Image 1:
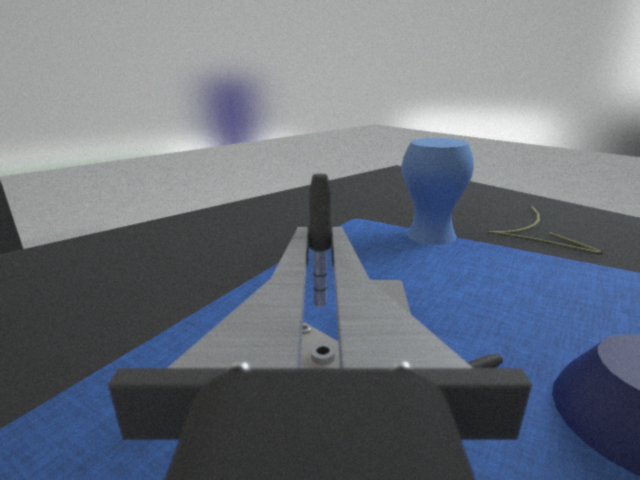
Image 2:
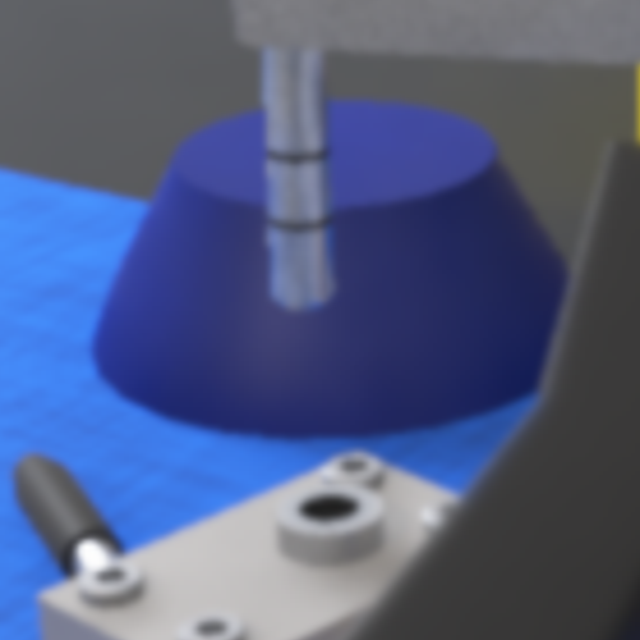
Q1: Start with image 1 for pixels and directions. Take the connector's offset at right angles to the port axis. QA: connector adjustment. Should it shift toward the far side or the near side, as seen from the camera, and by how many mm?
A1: Near side, 1.8 mm
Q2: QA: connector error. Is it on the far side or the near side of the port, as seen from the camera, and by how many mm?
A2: Far side, 1.8 mm
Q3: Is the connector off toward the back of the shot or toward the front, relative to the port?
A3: Toward the back
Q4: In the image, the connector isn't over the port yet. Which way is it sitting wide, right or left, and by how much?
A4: Left, 0.8 mm
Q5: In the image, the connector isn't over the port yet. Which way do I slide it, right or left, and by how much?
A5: Right, 0.8 mm
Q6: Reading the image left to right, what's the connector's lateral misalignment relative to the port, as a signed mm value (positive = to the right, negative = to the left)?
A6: -0.8 mm
